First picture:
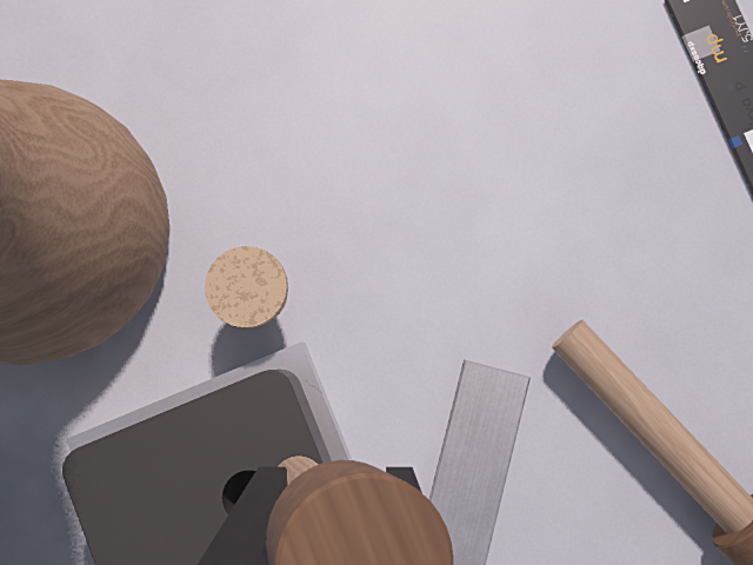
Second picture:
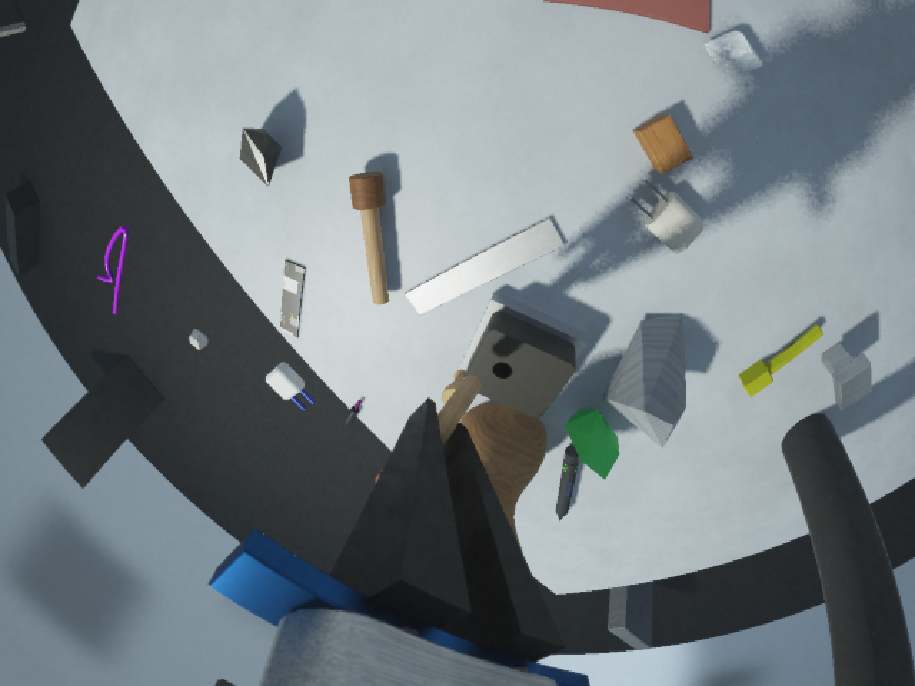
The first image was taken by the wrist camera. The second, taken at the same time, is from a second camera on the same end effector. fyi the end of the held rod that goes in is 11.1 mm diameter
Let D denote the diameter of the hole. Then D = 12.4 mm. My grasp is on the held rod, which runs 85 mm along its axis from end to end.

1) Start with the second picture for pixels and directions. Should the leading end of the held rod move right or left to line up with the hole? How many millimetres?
Right, 15 mm

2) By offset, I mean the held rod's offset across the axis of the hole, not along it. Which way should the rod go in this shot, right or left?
It should go right.

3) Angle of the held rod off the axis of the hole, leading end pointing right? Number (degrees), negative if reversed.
10

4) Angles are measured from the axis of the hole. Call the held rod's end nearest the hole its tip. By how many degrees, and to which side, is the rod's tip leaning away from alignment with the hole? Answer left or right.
10 degrees, right

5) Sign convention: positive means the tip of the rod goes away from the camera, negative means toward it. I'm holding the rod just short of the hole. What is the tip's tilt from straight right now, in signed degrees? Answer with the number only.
4

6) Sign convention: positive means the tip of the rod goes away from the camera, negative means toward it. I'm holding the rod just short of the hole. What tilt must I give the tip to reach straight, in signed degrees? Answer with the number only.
-4

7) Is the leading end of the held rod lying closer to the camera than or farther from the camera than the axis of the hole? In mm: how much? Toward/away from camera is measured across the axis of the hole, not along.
Closer, 2 mm
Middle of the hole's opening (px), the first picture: [248, 496]
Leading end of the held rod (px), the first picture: [298, 483]
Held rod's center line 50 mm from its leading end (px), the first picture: [327, 519]
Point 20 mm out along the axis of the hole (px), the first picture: [233, 512]
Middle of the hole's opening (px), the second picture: [502, 370]
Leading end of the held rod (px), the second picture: [472, 383]
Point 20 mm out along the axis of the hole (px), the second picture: [497, 392]
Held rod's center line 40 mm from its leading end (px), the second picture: [442, 427]
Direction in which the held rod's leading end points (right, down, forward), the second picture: [0.42, -0.44, 0.79]
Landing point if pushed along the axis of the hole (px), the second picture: [479, 361]
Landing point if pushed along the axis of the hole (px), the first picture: [306, 470]
